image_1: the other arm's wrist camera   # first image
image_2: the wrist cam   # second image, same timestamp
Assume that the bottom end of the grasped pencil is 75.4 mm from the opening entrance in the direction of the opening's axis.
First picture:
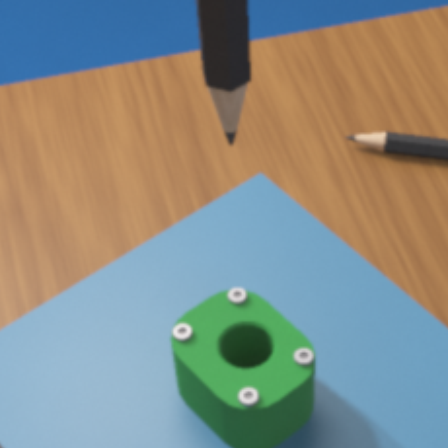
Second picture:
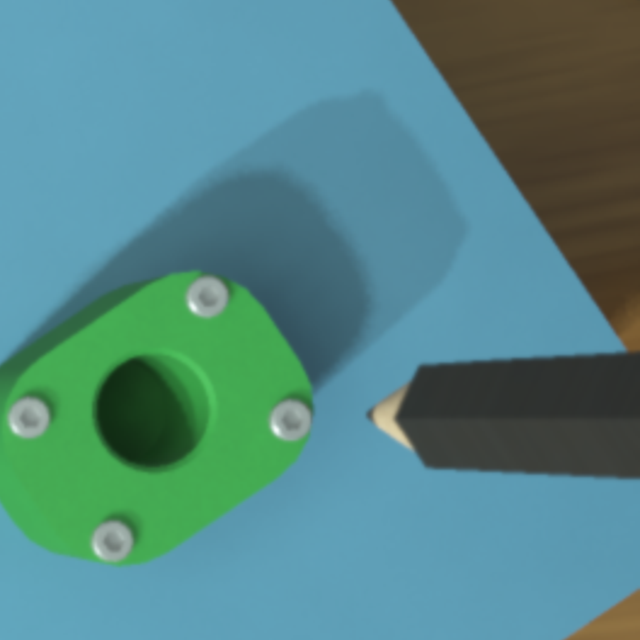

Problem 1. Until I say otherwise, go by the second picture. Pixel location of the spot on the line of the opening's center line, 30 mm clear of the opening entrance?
x=226, y=407

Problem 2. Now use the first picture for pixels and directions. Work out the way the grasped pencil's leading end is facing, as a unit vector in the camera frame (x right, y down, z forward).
[-0.05, 0.63, 0.78]

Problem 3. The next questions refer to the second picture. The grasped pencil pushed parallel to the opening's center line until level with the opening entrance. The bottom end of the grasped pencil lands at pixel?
x=154, y=418

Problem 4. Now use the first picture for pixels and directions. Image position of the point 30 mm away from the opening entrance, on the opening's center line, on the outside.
x=243, y=274

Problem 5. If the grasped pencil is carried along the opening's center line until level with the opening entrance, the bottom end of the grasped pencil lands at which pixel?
x=242, y=345

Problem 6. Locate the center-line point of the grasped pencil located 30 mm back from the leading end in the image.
x=223, y=33

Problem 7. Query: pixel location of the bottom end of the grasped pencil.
x=231, y=143

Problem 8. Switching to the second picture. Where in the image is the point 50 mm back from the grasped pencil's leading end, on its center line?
x=614, y=413

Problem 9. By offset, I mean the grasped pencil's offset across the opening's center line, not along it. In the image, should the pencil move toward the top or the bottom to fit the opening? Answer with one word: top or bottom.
top

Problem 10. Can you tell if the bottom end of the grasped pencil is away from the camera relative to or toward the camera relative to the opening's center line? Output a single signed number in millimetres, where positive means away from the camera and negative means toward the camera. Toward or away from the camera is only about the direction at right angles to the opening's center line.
0

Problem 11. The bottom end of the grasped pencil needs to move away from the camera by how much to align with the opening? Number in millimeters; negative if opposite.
0

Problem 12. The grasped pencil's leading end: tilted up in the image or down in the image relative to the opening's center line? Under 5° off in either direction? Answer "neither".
neither

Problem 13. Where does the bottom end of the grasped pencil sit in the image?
x=371, y=414

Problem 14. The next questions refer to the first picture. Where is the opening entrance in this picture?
x=246, y=344

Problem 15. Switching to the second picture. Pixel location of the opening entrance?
x=154, y=410

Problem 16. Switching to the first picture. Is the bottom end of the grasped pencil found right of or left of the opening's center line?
Left
